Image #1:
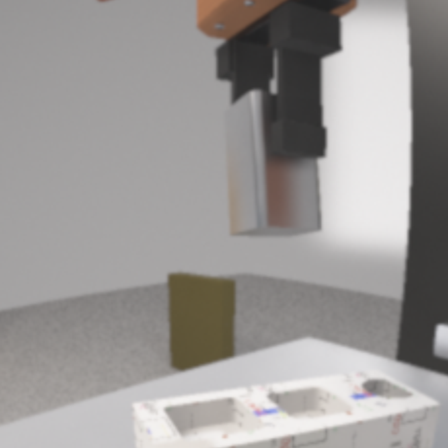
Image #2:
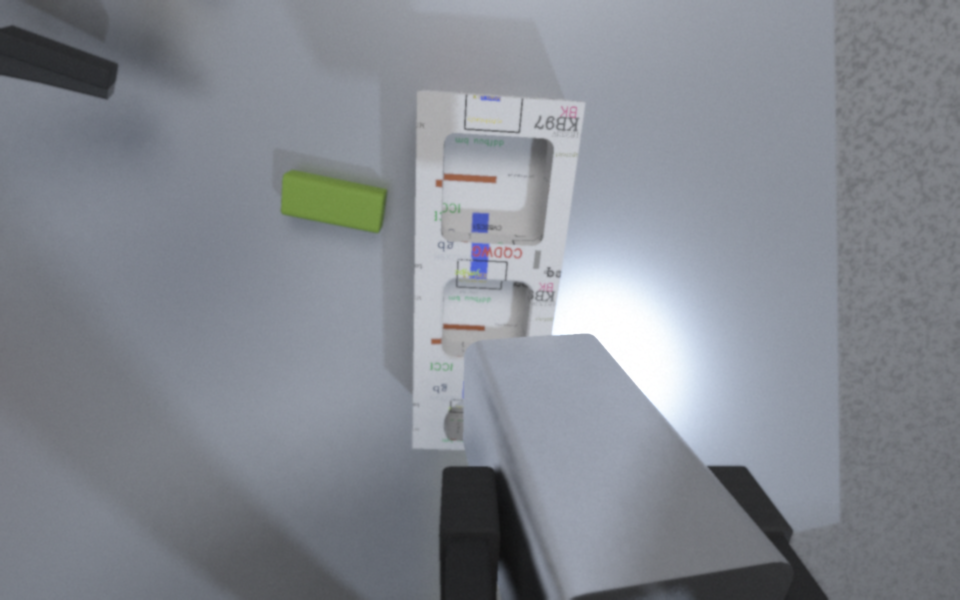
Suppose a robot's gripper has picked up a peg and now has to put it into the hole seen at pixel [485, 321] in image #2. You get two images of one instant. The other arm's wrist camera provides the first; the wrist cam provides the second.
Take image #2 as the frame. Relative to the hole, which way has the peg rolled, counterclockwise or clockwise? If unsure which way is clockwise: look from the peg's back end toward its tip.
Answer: Counterclockwise
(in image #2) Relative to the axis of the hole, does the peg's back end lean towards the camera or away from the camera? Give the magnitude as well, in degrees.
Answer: 2.7° away
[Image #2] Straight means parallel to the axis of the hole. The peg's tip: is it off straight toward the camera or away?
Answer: Toward, by 2.7°.
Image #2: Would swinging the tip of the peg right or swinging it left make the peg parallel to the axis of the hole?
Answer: Right
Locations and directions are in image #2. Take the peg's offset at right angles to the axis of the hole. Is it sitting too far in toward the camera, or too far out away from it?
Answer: Too far in toward the camera
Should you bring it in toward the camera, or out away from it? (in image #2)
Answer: Out away from it
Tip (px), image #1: (275, 232)
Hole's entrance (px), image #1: (309, 401)
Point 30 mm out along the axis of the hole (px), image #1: (313, 349)
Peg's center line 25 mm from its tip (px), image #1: (272, 184)
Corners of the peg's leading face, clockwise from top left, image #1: (227, 235), (260, 226), (325, 230), (286, 237)
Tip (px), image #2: (529, 395)
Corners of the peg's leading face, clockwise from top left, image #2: (464, 341), (601, 331), (586, 441), (463, 455)
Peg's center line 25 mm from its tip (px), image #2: (561, 460)
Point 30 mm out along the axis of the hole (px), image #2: (488, 353)
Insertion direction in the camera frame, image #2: [-0.02, -0.42, 0.91]
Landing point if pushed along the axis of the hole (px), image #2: (504, 276)
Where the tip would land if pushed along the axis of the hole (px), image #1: (269, 402)
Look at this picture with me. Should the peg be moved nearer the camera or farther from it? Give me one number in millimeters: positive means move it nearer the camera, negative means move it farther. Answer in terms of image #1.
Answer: -6 mm
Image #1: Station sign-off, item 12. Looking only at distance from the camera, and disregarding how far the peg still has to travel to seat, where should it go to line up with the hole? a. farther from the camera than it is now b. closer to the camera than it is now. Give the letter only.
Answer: a
